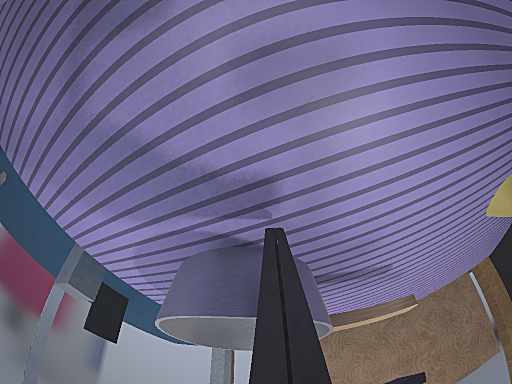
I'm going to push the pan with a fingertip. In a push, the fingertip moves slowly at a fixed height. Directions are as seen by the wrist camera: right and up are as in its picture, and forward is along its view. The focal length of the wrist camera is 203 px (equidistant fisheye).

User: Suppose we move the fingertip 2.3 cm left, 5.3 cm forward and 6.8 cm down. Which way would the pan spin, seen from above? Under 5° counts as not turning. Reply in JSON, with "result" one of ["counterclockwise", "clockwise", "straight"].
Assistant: {"result": "counterclockwise"}

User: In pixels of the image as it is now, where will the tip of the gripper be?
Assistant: [244, 287]
